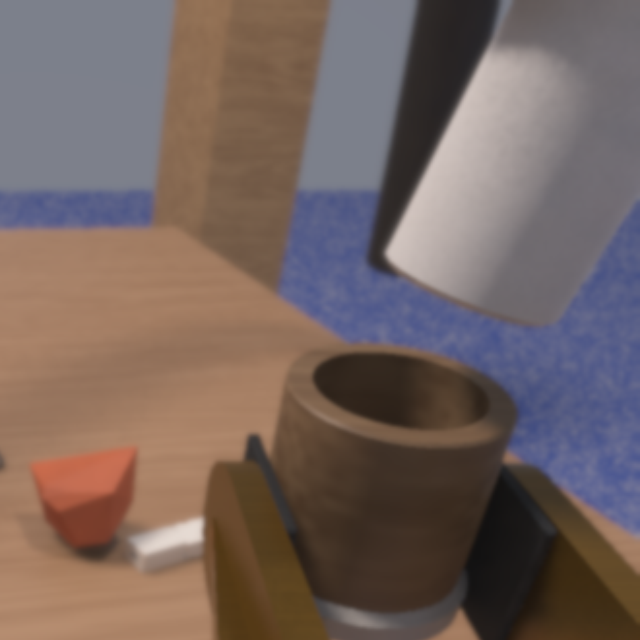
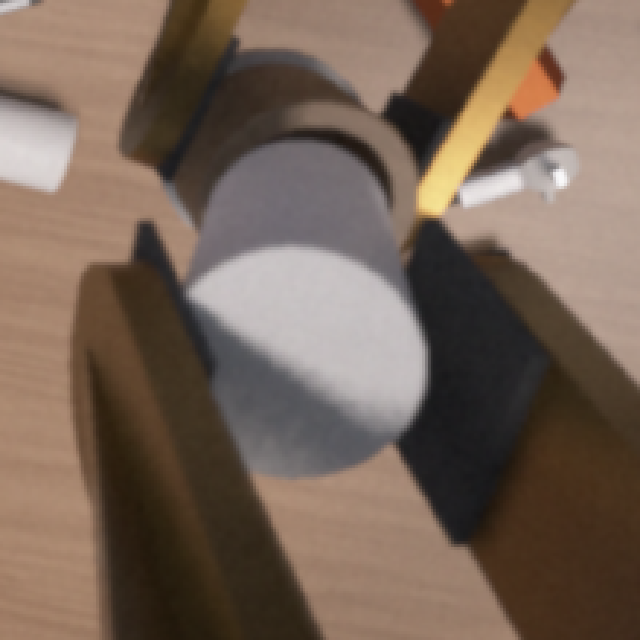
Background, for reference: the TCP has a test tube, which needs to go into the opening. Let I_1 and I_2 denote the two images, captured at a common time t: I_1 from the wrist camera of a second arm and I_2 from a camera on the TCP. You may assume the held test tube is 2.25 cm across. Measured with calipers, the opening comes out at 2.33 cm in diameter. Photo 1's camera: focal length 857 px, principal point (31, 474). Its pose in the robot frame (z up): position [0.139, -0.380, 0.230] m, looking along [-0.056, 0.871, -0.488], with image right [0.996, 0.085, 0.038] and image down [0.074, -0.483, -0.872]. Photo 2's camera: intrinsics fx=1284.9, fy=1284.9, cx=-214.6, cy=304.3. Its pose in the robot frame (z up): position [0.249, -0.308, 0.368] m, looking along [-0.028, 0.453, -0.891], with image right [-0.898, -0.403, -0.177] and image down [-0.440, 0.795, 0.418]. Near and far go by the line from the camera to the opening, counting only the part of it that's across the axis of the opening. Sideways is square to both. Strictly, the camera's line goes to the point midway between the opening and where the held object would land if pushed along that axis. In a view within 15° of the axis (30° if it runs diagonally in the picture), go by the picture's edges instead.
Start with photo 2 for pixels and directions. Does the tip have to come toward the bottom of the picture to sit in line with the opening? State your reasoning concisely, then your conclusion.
Tip at (295, 222), opening at (307, 205)
Gap along the axis ≈ 14.0 mm
Pushed straight in, it lands at (271, 193)
Its miss has a component of 10.8 px toward the top of the picture
Scale that way ≈ 6.75 px/mm
Offset = 10.8 / 6.75 = 1.6 mm
Answer: Yes

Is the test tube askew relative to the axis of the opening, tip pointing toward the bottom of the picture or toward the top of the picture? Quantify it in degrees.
4° down

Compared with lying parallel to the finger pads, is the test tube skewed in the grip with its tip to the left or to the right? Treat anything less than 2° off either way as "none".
Right

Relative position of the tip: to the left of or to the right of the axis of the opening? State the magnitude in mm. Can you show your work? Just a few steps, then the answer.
Tip at (295, 222), opening at (307, 205)
Gap along the axis ≈ 14.0 mm
Pushed straight in, it lands at (271, 193)
Its miss has a component of 37.7 px to the left
Scale that way ≈ 7.22 px/mm
Offset = 37.7 / 7.22 = 5.2 mm
Answer: 5.2 mm left

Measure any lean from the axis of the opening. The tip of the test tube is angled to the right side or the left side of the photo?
It is angled to the right side.

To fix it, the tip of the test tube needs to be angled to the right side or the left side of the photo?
It needs to be angled to the left side.
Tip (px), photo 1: (466, 291)
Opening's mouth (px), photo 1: (398, 387)
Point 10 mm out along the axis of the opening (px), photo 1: (417, 320)
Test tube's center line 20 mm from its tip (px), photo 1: (555, 134)
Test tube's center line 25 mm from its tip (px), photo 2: (293, 270)
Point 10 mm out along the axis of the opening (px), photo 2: (325, 226)
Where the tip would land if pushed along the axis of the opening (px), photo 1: (437, 387)

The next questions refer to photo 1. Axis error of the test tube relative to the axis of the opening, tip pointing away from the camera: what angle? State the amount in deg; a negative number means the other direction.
-8
